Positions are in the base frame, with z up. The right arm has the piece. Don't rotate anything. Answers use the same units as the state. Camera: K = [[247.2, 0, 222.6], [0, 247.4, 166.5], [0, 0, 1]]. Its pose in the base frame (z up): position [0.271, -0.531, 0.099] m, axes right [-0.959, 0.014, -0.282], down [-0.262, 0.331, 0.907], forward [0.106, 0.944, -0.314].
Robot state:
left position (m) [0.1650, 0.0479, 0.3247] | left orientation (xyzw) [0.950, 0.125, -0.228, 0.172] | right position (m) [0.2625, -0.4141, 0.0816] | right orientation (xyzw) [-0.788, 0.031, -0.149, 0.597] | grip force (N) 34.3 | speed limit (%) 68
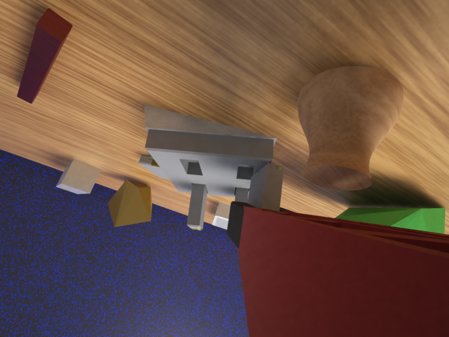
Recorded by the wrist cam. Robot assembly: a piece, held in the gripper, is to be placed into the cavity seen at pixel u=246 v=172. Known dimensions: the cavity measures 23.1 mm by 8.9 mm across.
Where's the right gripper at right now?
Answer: [0.2625, -0.4141, 0.0816]

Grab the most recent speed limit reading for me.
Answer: 68%

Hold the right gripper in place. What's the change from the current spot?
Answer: [0.0000, 0.0000, 0.0000]
